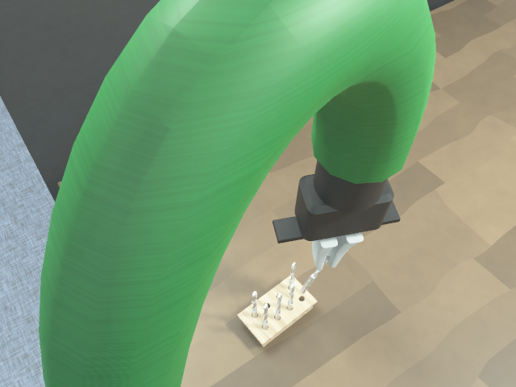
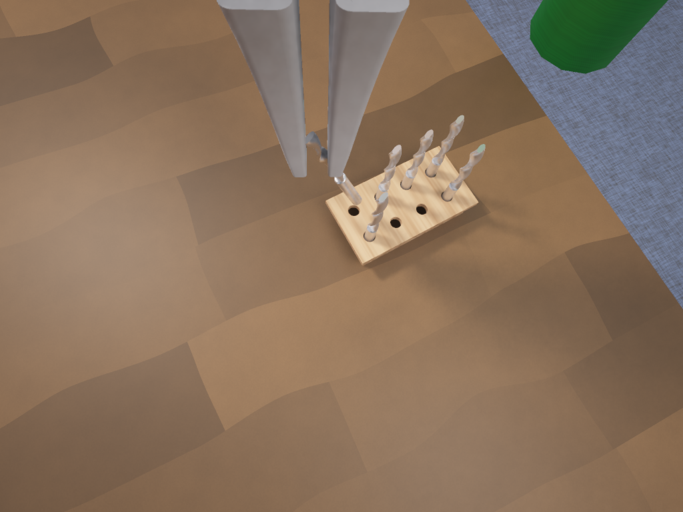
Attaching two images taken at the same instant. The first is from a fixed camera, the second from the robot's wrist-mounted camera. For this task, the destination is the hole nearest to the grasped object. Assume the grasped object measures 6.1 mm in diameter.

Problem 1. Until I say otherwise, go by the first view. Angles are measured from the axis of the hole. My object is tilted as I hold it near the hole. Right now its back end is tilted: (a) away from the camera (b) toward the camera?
a
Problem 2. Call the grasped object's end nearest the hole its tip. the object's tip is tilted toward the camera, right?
yes
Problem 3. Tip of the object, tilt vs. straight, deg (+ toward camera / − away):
11°
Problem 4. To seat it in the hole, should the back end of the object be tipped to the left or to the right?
left
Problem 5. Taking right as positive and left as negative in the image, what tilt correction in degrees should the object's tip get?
18°
